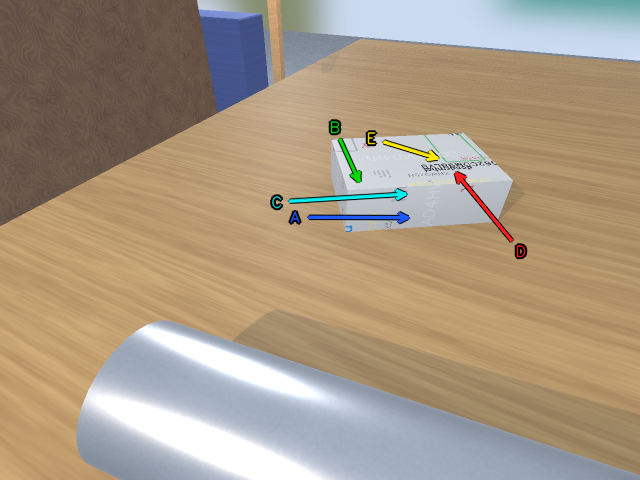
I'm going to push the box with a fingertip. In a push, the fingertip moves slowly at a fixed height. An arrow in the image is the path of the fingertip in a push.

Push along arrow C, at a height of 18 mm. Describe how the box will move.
It slides, and turns counterclockwise by about 20° (seen from above).
